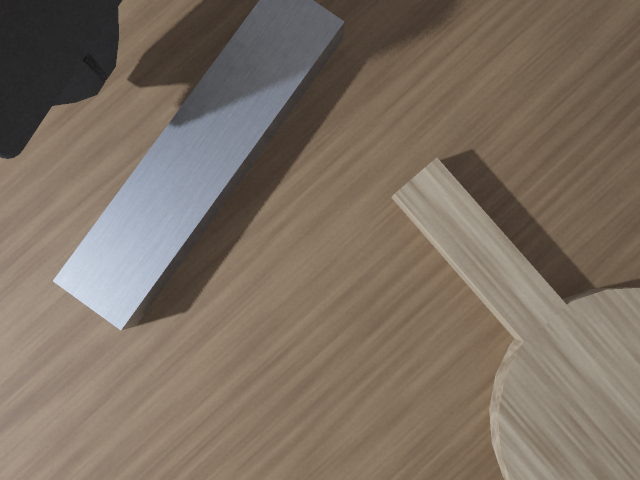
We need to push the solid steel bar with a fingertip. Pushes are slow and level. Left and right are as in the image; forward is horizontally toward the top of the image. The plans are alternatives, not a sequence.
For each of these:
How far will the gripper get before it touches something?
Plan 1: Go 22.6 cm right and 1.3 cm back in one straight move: About 4.3 cm
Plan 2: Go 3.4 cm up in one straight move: All the way
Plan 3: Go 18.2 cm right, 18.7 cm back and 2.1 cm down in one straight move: About 3.7 cm
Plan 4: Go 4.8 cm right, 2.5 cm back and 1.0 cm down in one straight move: About 3.7 cm
